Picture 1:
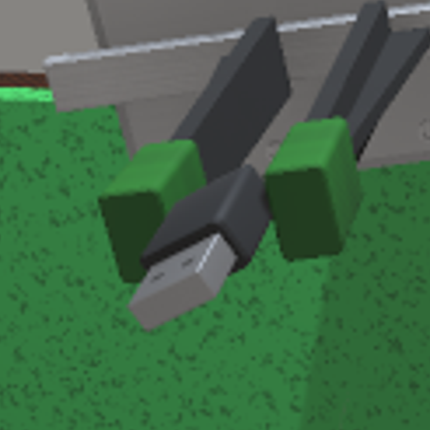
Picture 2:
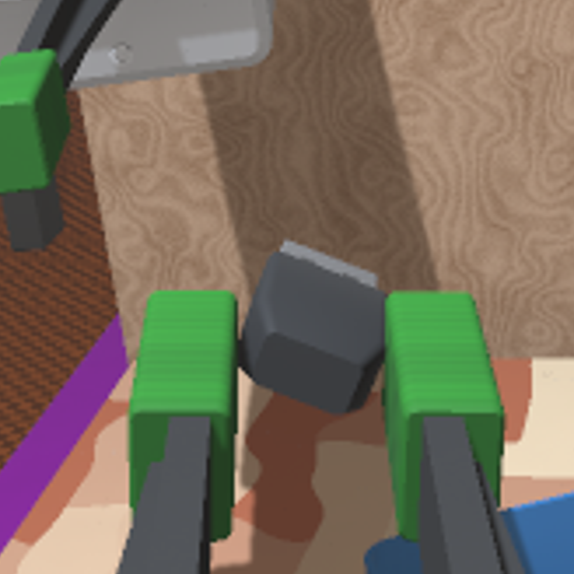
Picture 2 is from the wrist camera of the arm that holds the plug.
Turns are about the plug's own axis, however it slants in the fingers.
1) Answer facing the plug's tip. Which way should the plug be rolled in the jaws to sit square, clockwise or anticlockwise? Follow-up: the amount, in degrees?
clockwise, 21 degrees

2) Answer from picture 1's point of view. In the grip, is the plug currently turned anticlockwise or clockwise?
anticlockwise

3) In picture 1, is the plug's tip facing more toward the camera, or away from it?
toward

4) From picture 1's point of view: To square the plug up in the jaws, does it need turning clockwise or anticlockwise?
clockwise
